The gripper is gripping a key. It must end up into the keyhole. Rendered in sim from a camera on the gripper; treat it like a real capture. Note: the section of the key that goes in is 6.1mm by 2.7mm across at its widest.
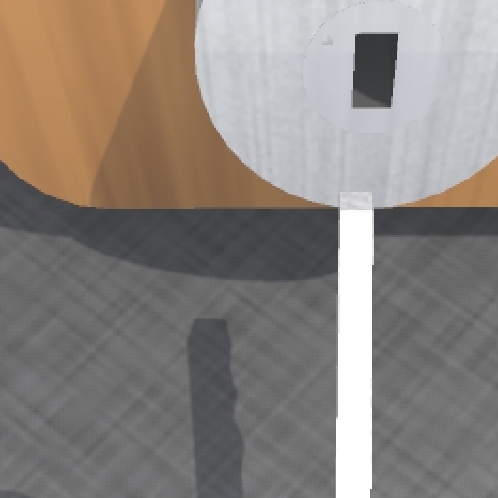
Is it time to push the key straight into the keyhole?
Not yet. Tilt the key's rear end 12.3 deg toward the camera, pivoting on its tip. Move the key 1.9 mm right and 3.9 mm toward the camera. Then slide it straight in.

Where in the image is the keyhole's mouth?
(374, 72)

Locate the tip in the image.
(355, 198)

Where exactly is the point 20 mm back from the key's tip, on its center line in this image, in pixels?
(352, 425)

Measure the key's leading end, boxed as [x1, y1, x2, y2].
[339, 191, 371, 204]

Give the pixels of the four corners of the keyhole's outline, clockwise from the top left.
(355, 32), (398, 32), (391, 108), (351, 108)

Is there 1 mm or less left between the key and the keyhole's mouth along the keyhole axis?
No

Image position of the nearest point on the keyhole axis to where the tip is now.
(376, 159)

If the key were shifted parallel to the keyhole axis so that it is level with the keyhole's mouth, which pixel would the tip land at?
(353, 114)
